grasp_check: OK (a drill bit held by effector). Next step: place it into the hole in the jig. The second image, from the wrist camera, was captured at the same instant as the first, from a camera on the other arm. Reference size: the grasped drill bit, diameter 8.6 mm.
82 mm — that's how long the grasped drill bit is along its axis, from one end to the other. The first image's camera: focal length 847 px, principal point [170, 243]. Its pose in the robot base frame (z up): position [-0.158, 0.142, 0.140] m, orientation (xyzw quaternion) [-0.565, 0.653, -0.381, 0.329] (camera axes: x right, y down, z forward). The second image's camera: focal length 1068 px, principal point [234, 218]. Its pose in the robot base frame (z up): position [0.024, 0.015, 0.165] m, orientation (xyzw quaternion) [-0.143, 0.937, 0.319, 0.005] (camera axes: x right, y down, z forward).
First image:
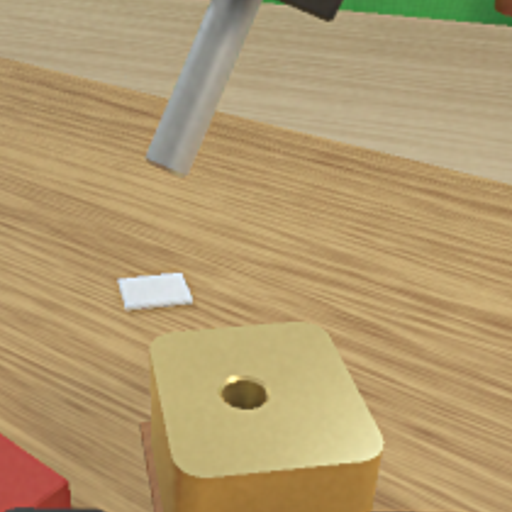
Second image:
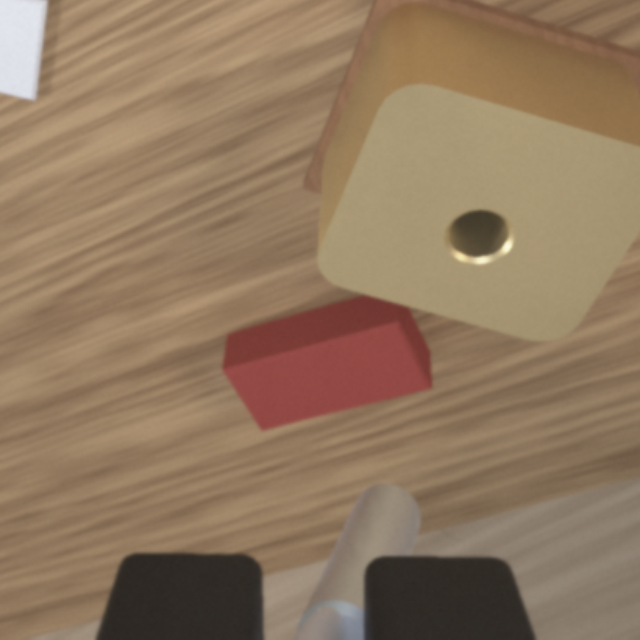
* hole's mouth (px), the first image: [244, 391]
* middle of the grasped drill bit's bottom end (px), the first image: [164, 170]
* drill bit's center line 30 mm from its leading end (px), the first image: [229, 17]
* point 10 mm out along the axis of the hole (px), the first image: [246, 352]
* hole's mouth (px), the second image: [479, 236]
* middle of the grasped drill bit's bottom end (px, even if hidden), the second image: [387, 513]
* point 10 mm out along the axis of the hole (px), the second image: [484, 277]
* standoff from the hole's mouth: 45 mm
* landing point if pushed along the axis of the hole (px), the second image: [384, 287]
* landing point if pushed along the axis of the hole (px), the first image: [165, 367]
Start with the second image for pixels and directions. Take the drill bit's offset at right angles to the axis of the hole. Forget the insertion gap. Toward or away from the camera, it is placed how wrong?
Too far away from the camera
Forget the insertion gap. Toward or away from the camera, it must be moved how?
Toward the camera
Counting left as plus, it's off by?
15 mm
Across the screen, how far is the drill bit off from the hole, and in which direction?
15 mm to the left
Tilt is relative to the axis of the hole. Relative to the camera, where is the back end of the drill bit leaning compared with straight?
Toward the camera
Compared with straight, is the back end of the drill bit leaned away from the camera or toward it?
Toward the camera
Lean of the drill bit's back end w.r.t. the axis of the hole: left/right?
left
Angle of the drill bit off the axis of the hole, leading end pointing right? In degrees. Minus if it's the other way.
6
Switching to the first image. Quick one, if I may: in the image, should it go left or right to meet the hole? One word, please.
right
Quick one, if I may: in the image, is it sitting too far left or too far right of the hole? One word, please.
left
